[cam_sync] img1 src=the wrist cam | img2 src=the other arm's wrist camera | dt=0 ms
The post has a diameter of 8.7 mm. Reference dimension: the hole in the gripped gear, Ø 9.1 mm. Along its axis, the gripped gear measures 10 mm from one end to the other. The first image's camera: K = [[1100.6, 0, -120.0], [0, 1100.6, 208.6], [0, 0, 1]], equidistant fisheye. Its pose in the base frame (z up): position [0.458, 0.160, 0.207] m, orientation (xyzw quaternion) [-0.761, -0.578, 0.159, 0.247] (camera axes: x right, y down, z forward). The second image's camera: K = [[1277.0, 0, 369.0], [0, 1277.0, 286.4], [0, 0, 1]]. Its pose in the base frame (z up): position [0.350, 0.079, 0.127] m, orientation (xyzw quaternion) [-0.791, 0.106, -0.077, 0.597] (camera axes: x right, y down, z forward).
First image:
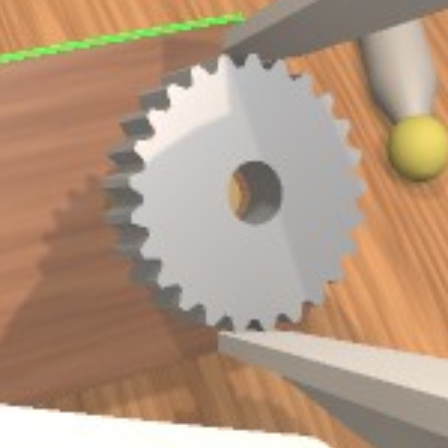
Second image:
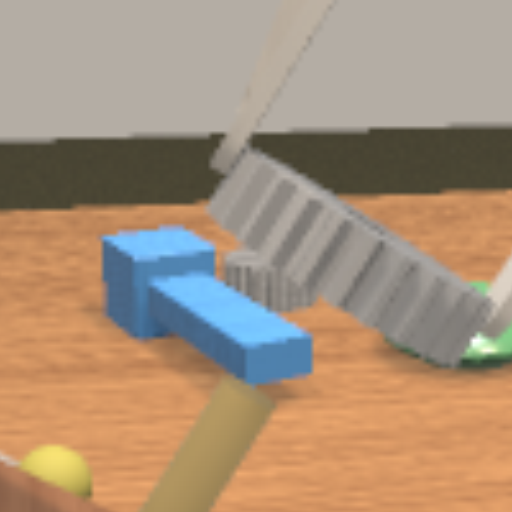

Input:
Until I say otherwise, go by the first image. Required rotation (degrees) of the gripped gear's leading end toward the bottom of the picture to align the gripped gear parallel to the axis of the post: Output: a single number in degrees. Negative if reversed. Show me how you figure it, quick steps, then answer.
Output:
Leading end at (222, 194)
10 mm back along its center line: (256, 192)
If it were straight, that would be at (256, 192)
The difference has a component of 0.0 px toward the bottom of the picture
At about 7.16 px/mm, that's 0.0 / 7.16 = 0.0 mm
Its rear end leans asin(0.0 / 10) = 0° that way
Final answer: 0
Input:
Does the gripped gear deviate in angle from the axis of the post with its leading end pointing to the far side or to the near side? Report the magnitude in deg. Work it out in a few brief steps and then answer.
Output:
If it were straight, the gripped gear would be seen about 29° from end-on
It's seen about 29° from end-on
Its rear end leans 29 - 29 = 0°
Final answer: 0°
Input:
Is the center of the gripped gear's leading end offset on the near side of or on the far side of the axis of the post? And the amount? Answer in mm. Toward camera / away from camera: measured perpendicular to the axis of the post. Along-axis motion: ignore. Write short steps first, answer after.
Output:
The first image: leading end at (222, 194), post at (218, 195)
The second image: leading end at (332, 285), post at (250, 391)
Let g be the gap along the axis, d the offset away from the first image's camera, and s the offset downward in the first image
s ≈ -0.1 mm
In the first image it looks 0.7 mm out along the axis: 0.48 g + 0.88 d = 0.7
In the second image it looks 17.8 mm out along the axis: 0.98 g + 0.2 d + 0.04 s = 17.8
Solving: g = 20.3 mm, d = -10.3 mm
Final answer: Near side, 10.3 mm
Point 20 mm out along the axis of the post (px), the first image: (280, 192)
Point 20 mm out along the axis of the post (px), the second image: (324, 274)
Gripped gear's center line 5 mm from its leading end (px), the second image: (352, 254)
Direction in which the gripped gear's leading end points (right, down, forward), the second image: [-0.54, 0.84, 0.09]
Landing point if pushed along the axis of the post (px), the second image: (252, 411)
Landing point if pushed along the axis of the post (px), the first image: (163, 198)
